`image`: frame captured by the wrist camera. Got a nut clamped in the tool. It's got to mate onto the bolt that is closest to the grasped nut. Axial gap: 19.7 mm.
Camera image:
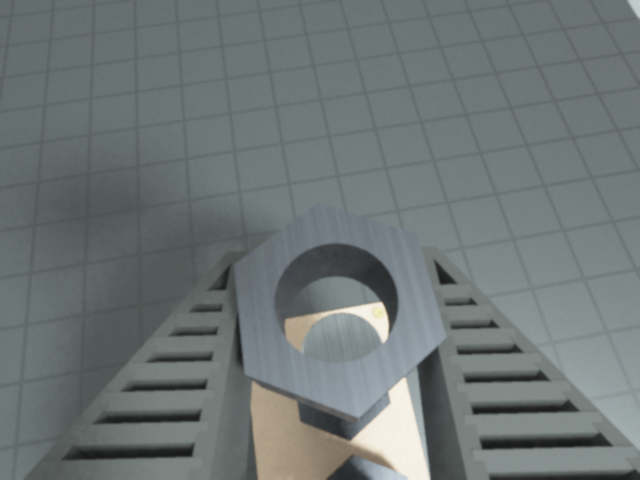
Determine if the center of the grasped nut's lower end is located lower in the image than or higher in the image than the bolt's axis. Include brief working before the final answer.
Leading end at (336, 325), bolt at (343, 352)
Gap along the axis ≈ 19.7 mm
Pushed straight on, it lands at (336, 342)
Its miss has a component of 9.6 px up in the image
Scale that way ≈ 3.63 px/mm
Offset = 9.6 / 3.63 = 2.6 mm
Answer: higher
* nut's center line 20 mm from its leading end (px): (336, 300)
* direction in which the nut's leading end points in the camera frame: [0.01, 0.40, 0.92]
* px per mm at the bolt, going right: 3.6
